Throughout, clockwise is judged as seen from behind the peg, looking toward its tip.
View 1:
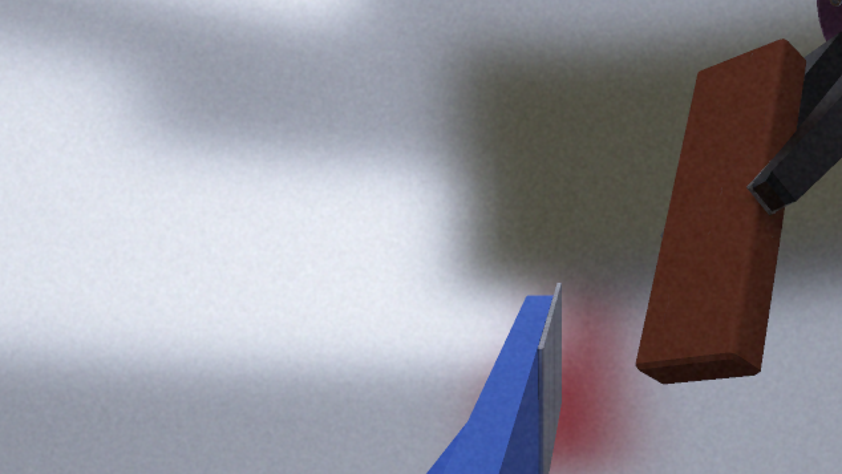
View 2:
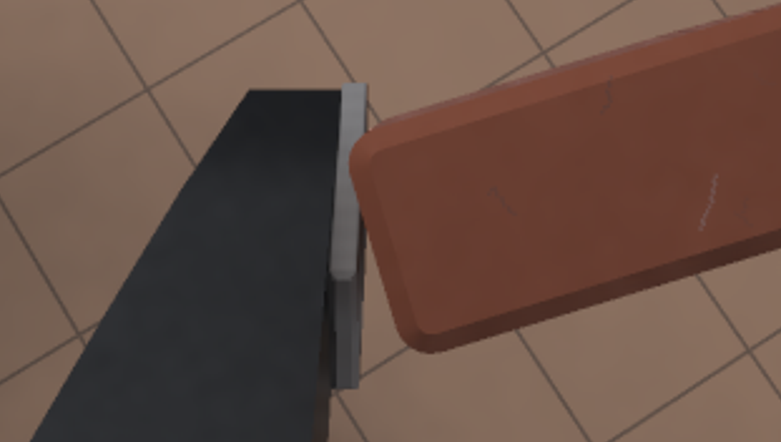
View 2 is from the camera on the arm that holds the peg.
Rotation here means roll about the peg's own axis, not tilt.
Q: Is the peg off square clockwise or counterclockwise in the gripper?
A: Counterclockwise
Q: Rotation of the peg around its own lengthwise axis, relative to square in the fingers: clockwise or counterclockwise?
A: Counterclockwise
